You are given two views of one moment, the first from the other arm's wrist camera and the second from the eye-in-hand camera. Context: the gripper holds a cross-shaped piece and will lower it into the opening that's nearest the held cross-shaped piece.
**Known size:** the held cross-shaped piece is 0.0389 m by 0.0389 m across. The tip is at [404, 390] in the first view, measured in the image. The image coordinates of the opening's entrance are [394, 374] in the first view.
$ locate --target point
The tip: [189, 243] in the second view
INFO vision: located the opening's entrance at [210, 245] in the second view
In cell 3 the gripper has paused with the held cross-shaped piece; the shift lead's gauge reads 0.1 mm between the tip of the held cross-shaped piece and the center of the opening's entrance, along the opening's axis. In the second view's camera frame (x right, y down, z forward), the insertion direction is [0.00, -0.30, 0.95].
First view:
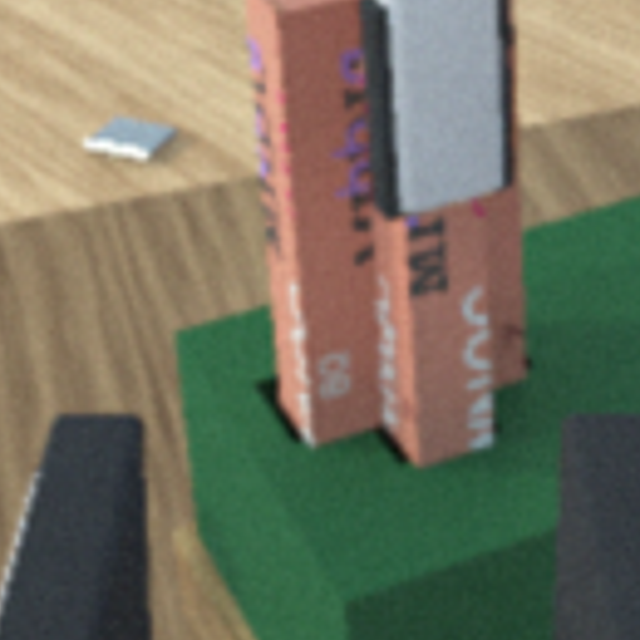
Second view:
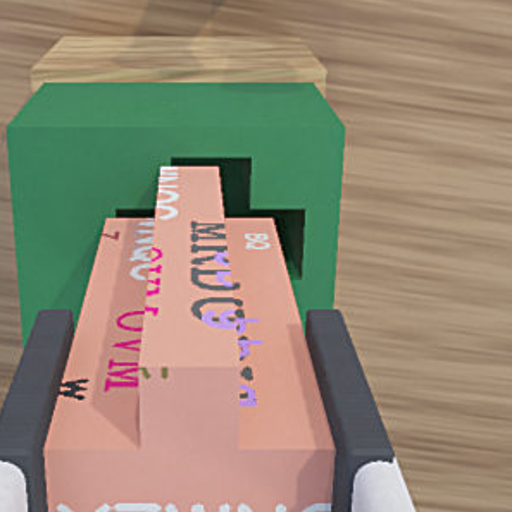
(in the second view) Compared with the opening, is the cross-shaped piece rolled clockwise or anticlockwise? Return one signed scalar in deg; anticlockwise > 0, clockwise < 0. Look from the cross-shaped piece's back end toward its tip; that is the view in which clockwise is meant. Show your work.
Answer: Across its tip, its midline runs from [107, 243] to [271, 243]
Matched to the opening, that would run from [107, 243] to [271, 243]
So it's rolled about 0°
So: 0
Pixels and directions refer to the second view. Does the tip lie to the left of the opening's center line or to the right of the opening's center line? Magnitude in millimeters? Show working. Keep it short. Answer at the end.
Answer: Tip at [189, 243], opening at [210, 245]
Gap along the axis ≈ 0.1 mm
Pushed straight in, it lands at [189, 243]
Its miss has a component of 20.6 px to the left
Scale that way ≈ 4.22 px/mm
Offset = 20.6 / 4.22 = 4.9 mm
So: 4.9 mm left
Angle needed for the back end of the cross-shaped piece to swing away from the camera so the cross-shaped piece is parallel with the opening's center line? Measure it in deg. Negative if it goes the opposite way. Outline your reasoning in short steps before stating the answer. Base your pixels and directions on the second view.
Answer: If it were straight, the cross-shaped piece would be seen about 25° from end-on
It's seen about 25° from end-on
Its back end leans 25 - 25 = 0°
So: 0
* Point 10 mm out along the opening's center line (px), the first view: [391, 325]
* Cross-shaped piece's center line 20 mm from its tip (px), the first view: [398, 289]
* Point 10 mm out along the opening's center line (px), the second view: [211, 264]
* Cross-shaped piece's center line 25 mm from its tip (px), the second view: [189, 296]
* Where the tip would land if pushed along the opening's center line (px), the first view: [404, 390]
